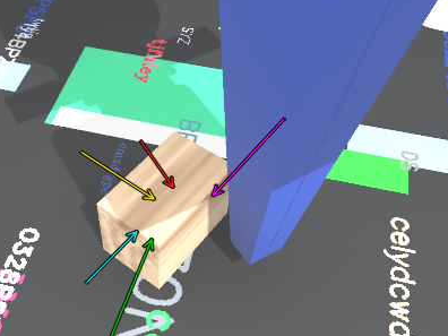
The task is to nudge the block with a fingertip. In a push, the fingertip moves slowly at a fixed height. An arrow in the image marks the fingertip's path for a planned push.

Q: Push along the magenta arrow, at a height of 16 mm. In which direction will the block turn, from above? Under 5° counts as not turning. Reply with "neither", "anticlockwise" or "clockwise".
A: clockwise
